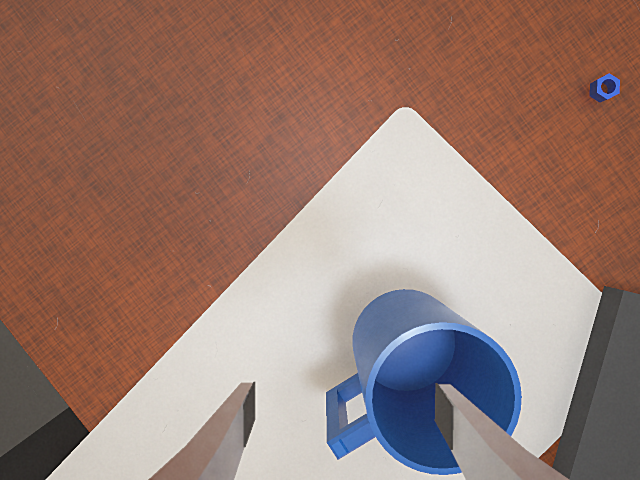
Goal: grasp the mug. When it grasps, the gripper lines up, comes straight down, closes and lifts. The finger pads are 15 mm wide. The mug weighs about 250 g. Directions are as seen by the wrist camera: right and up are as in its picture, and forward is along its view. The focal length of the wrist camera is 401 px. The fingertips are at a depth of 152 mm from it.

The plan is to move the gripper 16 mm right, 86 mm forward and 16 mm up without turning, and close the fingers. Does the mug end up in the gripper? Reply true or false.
false

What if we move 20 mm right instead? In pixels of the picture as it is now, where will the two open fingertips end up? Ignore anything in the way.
(308, 400) and (488, 401)

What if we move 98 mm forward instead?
(280, 337) and (389, 338)
